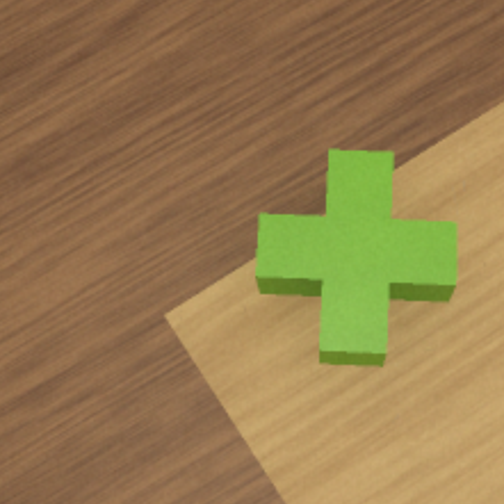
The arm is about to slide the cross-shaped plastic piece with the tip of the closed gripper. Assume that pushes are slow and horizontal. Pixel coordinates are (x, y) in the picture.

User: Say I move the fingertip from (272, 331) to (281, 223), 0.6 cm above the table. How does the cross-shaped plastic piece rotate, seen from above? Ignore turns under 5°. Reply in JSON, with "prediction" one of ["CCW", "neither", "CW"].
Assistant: {"prediction": "CW"}
